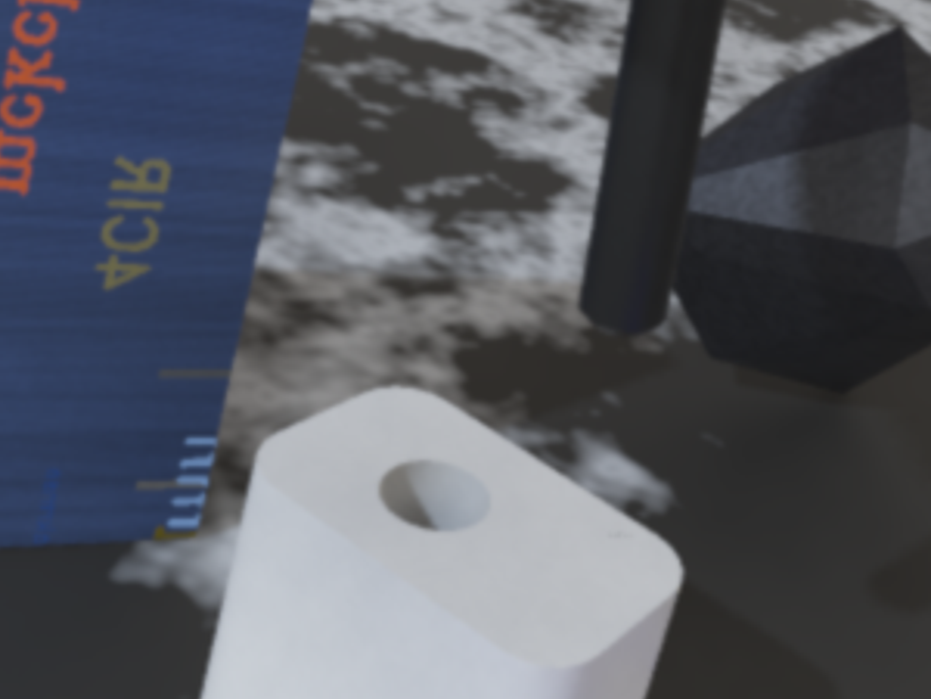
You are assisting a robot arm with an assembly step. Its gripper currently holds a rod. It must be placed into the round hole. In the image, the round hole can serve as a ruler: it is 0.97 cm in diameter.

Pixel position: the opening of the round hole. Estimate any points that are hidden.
[435, 494]
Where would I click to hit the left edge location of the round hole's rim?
[380, 481]
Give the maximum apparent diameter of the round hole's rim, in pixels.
113 px
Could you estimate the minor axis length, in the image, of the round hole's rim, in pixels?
69 px
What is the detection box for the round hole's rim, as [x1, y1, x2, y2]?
[378, 460, 490, 531]
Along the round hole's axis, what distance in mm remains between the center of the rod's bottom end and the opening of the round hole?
22 mm
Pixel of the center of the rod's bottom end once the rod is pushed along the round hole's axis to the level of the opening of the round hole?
[553, 551]
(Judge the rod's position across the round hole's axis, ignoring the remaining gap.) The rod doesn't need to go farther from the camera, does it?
Yes, it does.
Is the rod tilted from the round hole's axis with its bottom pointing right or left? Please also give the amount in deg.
Right, 5°
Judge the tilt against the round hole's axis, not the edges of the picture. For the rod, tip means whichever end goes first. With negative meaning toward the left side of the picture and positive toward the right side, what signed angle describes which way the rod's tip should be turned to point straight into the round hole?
-5°
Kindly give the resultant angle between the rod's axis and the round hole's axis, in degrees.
5°
